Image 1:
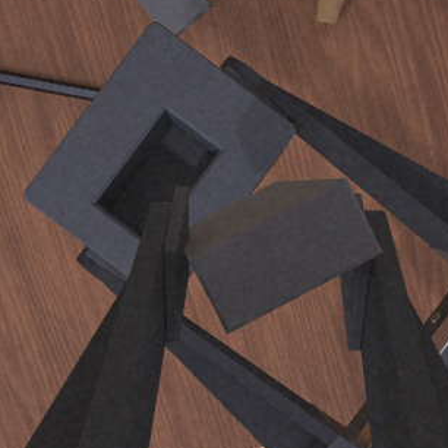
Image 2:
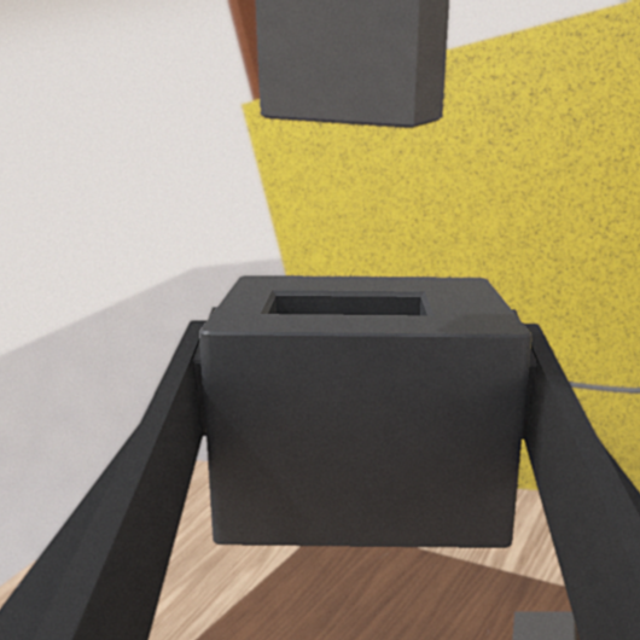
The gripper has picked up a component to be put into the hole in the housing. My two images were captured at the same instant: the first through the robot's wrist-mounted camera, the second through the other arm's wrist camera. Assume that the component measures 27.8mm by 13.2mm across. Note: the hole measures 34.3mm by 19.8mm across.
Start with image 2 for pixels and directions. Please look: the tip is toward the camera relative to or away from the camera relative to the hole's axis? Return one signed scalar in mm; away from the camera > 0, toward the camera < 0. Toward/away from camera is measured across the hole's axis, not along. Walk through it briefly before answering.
Tip at (351, 120), hole at (347, 302)
Gap along the axis ≈ 38.6 mm
Pushed straight in, it lands at (349, 338)
Its miss has a component of 36.5 px toward the camera
Scale that way ≈ 1.3 px/mm
Offset = 36.5 / 1.3 = 28.1 mm
Answer: -28.1

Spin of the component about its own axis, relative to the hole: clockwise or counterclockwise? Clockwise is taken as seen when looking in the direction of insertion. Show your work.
Across its tip, its midline runs from (284, 115) to (425, 124)
Matched to the hole, that would run from (273, 119) to (429, 120)
So it's rolled about 26° clockwise
Answer: Clockwise

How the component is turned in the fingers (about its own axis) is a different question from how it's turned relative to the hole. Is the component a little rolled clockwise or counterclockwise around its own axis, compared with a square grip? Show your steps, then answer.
Across its tip, its midline runs from (284, 115) to (425, 124)
Square in the fingers, that would run from (310, 113) to (399, 128)
So it's rolled about 29° counterclockwise
Answer: Counterclockwise

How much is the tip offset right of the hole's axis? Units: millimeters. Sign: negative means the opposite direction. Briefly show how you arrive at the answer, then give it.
Tip at (351, 120), hole at (347, 302)
Gap along the axis ≈ 38.6 mm
Pushed straight in, it lands at (349, 338)
Its miss has a component of 2.1 px right
Scale that way ≈ 4.88 px/mm
Offset = 2.1 / 4.88 = 0.4 mm
Answer: 0.4

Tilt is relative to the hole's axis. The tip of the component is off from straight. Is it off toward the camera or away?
away
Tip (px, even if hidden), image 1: (237, 230)
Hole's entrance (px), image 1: (157, 176)
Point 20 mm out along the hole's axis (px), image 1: (151, 170)
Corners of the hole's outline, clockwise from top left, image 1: (165, 108), (220, 149), (149, 243), (95, 202)
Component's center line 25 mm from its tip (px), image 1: (248, 236)
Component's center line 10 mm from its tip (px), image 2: (352, 55)
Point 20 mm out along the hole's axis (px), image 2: (348, 211)
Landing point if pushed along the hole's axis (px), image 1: (236, 232)
